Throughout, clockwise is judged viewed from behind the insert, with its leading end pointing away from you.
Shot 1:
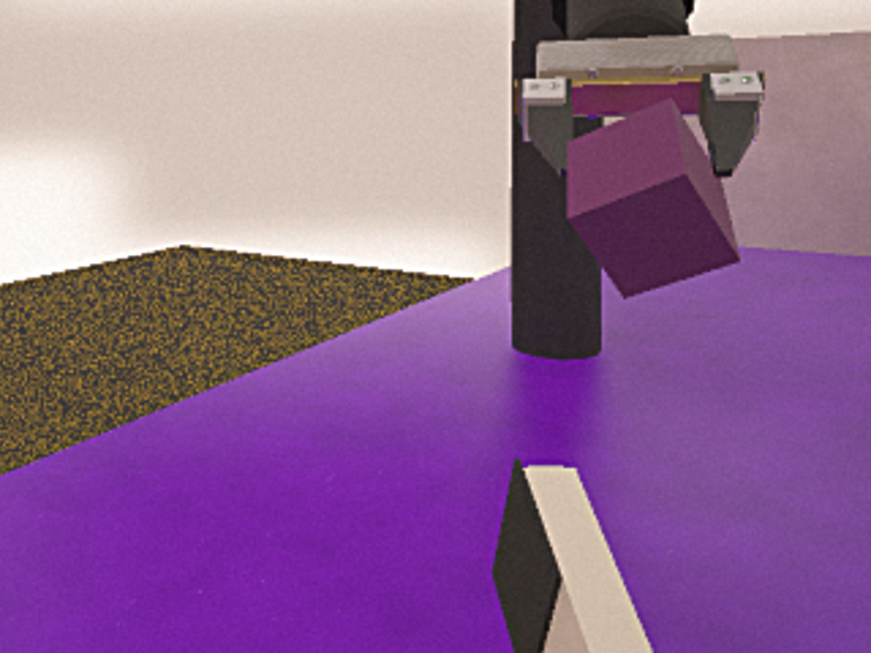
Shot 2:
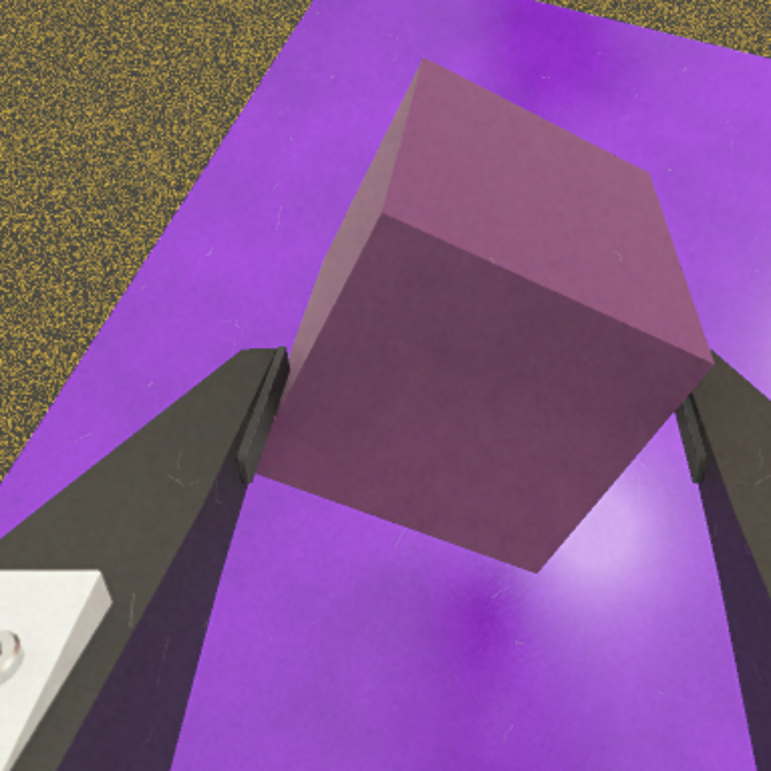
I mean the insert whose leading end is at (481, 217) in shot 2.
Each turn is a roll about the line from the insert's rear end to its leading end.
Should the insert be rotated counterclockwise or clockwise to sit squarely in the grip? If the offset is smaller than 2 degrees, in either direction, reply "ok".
counterclockwise
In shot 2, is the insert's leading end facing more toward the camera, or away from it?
away
